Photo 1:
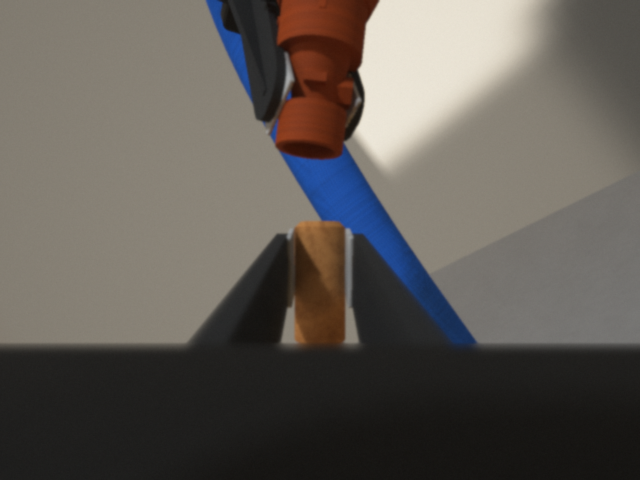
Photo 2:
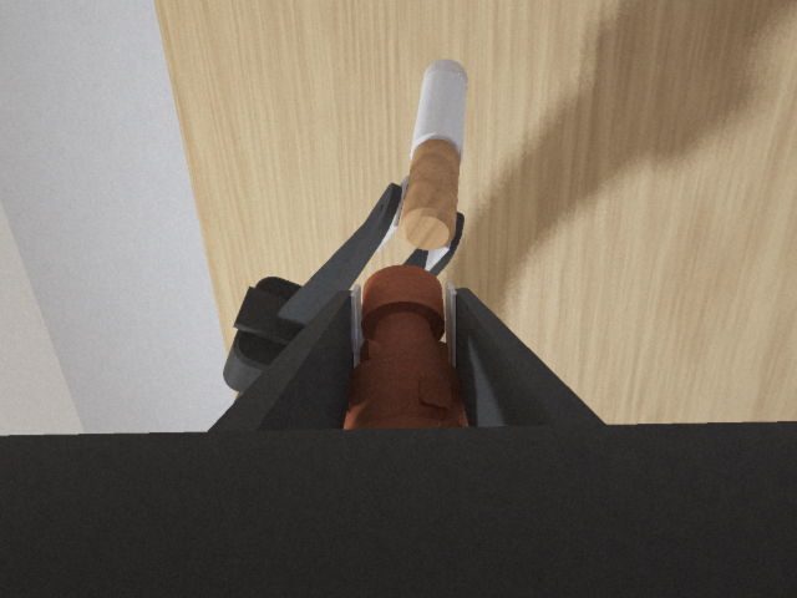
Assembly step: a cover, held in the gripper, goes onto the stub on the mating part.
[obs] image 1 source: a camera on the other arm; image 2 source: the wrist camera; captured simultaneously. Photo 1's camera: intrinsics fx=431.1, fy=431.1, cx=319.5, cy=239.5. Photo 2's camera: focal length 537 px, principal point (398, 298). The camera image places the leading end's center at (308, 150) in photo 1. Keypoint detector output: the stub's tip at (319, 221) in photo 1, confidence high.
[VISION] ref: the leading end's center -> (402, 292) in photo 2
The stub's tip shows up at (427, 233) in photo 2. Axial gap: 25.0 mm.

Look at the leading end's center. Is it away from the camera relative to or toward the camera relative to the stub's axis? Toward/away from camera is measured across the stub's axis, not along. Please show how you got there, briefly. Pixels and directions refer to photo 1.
Photo 1: leading end at (308, 150), stub at (319, 221)
Photo 2: leading end at (402, 292), stub at (427, 233)
Let g be the gap along the axis, d the offset away from photo 1's camera, and s the offset to the right in photo 1
s ≈ -4.1 mm
In photo 1 it looks 25.2 mm out along the axis: 1.0 g - 0.05 d = 25.2
In photo 2 it looks 18.3 mm out along the axis: 0.66 g - 0.7 d + 0.27 s = 18.3
Solving: g = 25.0 mm, d = -4.2 mm
Answer: toward

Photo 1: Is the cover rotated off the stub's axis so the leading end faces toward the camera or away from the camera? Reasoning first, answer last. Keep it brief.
Leading end at (308, 150)
50 mm back along its center line: (324, 15)
If it were straight, that would be at (308, 10)
The difference has a component of 4.1 px away from the camera
At about 1.49 px/mm, that's 4.1 / 1.49 = 2.8 mm
Its tail end leans asin(2.8 / 50) = 3° that way, so its leading end points toward the camera
Answer: toward

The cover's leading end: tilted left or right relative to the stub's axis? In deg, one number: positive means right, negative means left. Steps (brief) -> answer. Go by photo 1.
Leading end at (308, 150)
50 mm back along its center line: (324, 15)
If it were straight, that would be at (308, 10)
The difference has a component of 15.4 px right
At about 2.79 px/mm, that's 15.4 / 2.79 = 5.5 mm
Its tail end leans asin(5.5 / 50) = 6° that way, so its leading end points left
Answer: -6
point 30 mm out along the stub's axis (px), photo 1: (319, 139)
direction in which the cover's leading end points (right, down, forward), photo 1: [-0.11, 0.99, -0.06]
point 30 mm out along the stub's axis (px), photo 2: (419, 301)
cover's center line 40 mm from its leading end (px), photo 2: (404, 408)
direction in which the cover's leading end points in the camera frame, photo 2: [-0.01, -0.74, 0.67]
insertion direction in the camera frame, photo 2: [0.11, -0.74, 0.66]
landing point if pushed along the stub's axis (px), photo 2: (410, 237)
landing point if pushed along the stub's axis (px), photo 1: (308, 221)

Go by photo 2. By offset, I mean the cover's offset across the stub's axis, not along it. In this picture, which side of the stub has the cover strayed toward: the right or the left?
It has strayed toward the left.

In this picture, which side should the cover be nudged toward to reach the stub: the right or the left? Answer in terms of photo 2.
It should be nudged toward the right.
